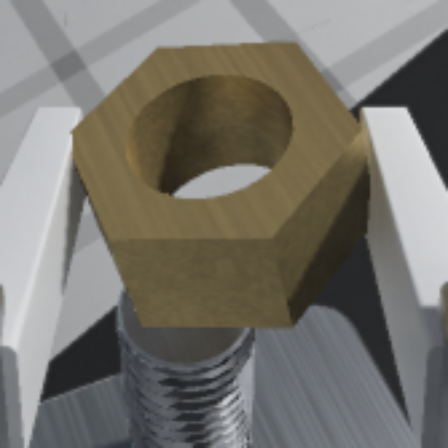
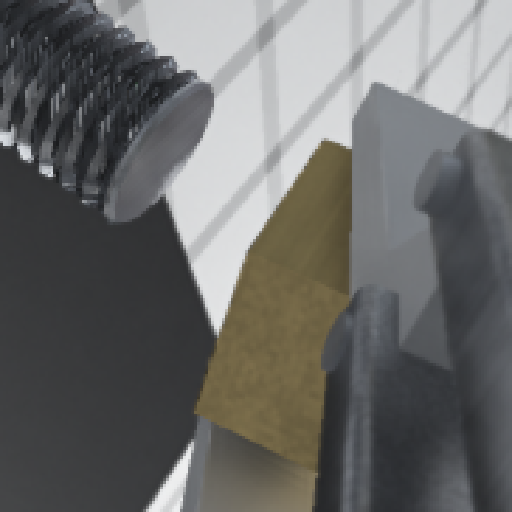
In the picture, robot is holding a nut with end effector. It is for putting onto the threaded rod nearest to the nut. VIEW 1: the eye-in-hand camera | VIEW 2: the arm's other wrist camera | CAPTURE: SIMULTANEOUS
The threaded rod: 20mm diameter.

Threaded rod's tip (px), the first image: [185, 305]
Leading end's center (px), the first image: [233, 223]
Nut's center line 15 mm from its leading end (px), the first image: [211, 144]
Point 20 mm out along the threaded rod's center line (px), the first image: [181, 218]
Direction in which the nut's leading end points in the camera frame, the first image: [0.19, 0.75, 0.64]
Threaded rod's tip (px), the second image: [165, 155]
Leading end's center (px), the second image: [271, 286]
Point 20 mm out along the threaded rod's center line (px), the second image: [308, 254]
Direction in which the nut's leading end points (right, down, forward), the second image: [-0.90, -0.36, 0.25]
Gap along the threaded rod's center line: 17.9 mm
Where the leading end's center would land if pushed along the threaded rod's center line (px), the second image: [147, 198]
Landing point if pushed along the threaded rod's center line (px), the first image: [232, 300]

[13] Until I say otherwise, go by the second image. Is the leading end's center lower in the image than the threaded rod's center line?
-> Yes

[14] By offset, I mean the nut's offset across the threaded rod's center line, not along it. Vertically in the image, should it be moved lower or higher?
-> Higher

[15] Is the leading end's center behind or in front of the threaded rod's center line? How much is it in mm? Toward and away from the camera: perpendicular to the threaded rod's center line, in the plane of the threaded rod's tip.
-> Behind, 4.1 mm

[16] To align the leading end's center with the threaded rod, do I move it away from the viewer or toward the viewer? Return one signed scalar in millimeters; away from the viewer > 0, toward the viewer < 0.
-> -4.1
